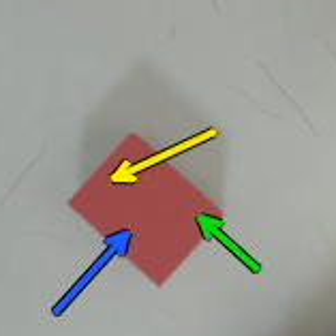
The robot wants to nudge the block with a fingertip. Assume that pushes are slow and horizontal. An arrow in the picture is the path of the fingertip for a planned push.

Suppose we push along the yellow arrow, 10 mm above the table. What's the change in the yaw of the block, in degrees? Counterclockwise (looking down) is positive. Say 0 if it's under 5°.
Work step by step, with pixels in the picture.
The push goes from (213, 132) to (114, 178).
In the picture, it goes mostly left.
The center of mass is at (147, 207).
The push's line passes above the center of mass.
Pushing left, above the center of mass, turns it counterclockwise.
Answer: 42
